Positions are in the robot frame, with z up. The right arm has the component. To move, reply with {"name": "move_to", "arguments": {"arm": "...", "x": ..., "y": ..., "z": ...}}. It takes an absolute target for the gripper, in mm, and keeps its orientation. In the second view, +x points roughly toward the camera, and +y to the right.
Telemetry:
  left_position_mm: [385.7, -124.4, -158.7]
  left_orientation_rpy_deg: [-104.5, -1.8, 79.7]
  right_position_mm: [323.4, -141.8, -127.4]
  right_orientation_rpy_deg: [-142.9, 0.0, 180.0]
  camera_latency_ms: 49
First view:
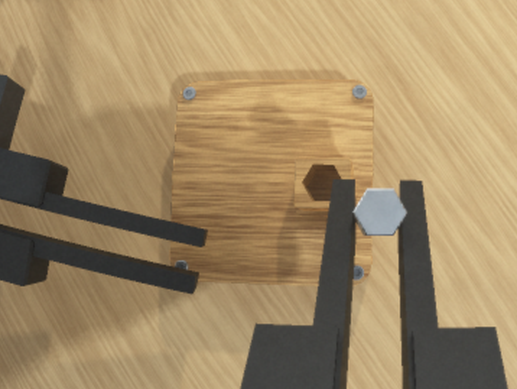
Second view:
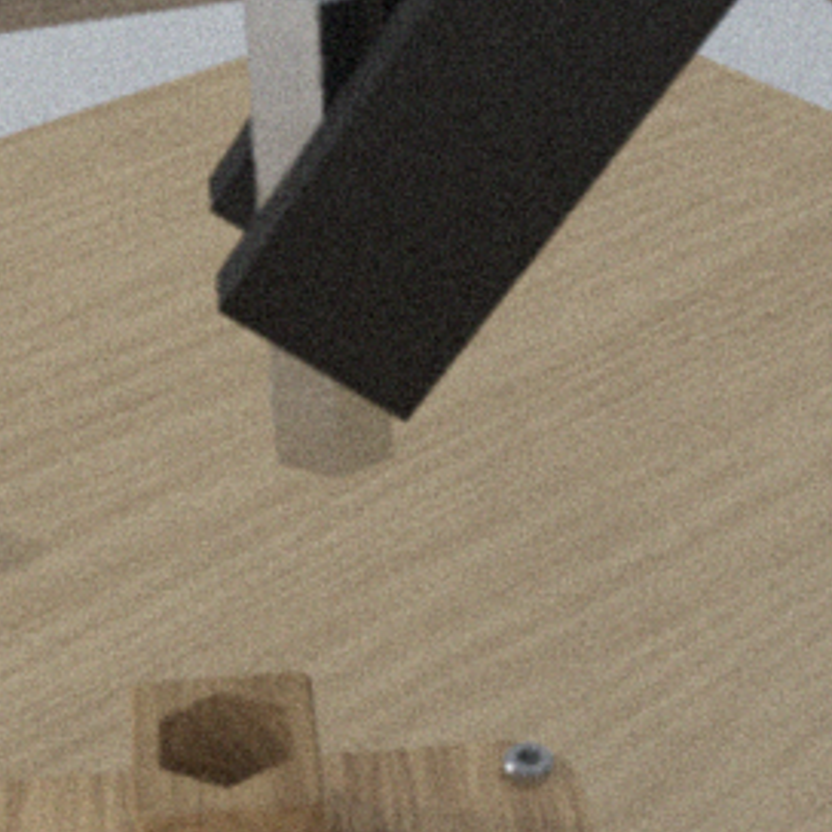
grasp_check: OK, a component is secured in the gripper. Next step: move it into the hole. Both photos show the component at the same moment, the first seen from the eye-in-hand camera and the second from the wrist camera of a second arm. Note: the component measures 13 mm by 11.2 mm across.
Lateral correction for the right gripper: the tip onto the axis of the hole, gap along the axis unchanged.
{"name": "move_to", "arguments": {"arm": "right", "x": 341.9, "y": -155.0, "z": -127.4}}
